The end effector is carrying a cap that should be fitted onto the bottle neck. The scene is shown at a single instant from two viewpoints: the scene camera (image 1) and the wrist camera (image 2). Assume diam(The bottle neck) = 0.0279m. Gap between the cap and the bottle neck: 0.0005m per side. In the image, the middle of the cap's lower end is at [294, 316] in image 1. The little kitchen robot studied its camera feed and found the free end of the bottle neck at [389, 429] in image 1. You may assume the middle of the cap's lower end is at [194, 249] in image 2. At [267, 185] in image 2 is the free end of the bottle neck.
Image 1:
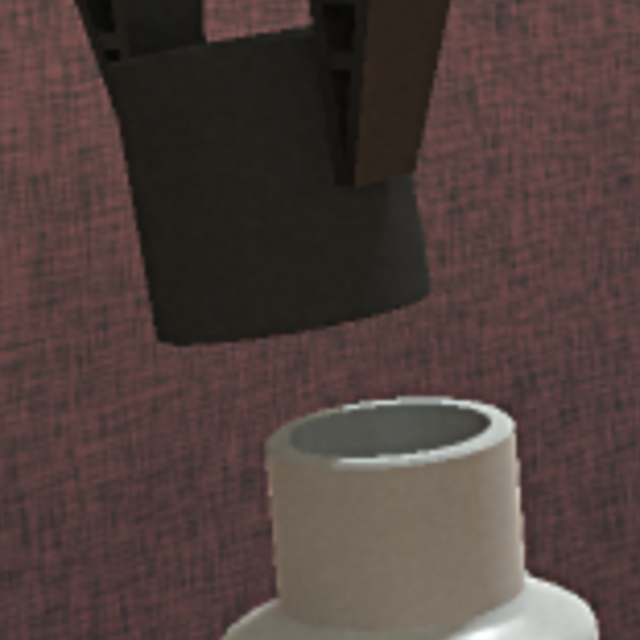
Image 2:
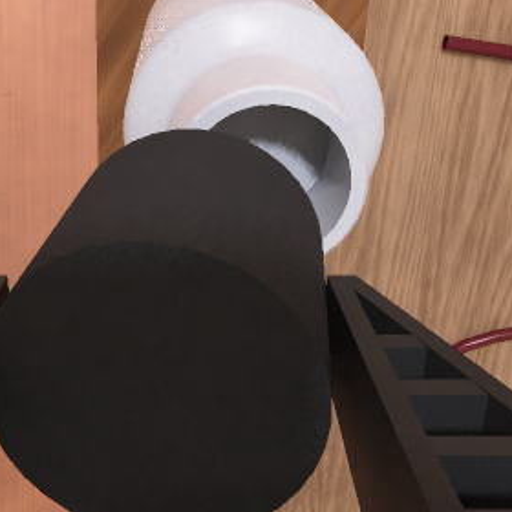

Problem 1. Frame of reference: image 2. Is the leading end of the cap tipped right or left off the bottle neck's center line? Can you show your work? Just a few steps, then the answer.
Leading end at [194, 249]
30 mm back along its center line: [153, 393]
If it were straight, that would be at [198, 395]
The difference has a component of 44.3 px left
At about 11.12 px/mm, that's 44.3 / 11.12 = 4.0 mm
Its back end leans asin(4.0 / 30) = 8° that way, so its leading end points right
So: Right
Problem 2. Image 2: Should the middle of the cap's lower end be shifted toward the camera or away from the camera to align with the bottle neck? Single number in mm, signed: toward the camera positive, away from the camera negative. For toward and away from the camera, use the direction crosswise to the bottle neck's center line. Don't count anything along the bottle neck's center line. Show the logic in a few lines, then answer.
Image 2: leading end at [194, 249], bottle neck at [267, 185]
Image 1: leading end at [294, 316], bottle neck at [389, 429]
Let g be the gap along the axis, d the offset away from image 2's camera, and s the offset to the right in image 2
s ≈ -10.7 mm
In image 2 it looks 5.3 mm out along the axis: 0.37 g + 0.92 d + 0.12 s = 5.3
In image 1 it looks 13.5 mm out along the axis: 0.97 g - 0.2 d - 0.16 s = 13.5
Solving: g = 12.6 mm, d = 2.1 mm
So: +2.1
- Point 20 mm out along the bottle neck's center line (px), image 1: [375, 254]
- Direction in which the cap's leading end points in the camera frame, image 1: [0.17, 0.98, 0.05]
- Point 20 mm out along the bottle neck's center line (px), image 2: [285, 248]
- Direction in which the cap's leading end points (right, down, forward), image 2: [0.13, -0.39, 0.91]
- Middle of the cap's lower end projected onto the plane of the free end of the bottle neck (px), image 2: [193, 210]
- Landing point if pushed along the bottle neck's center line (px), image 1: [304, 425]
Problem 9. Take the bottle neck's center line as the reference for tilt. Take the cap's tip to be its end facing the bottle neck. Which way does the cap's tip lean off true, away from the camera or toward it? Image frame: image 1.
Toward
